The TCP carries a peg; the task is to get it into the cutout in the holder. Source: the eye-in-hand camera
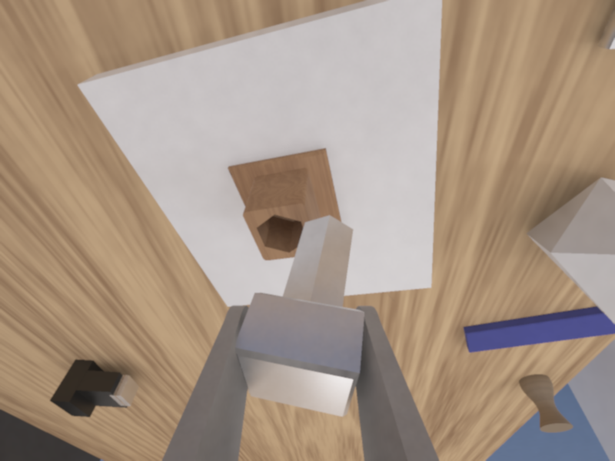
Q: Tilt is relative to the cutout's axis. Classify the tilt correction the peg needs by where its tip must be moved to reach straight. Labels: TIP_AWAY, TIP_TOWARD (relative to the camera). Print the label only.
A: TIP_AWAY
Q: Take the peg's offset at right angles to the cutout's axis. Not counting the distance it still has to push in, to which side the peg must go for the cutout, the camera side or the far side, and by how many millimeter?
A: To the far side, 9.5 mm.
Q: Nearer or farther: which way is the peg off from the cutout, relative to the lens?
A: Nearer
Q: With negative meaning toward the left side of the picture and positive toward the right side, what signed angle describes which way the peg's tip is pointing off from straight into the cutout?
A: +8°
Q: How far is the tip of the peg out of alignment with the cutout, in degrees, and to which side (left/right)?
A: 8 degrees, right
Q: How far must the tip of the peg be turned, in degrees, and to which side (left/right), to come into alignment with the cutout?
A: 8 degrees, left
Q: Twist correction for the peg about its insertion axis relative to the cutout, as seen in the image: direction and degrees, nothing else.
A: counterclockwise 14°
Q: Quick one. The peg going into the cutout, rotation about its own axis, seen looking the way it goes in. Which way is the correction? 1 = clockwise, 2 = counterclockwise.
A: 2
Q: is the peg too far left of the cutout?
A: no
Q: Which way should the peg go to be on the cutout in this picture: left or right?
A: left
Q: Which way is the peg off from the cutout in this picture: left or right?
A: right
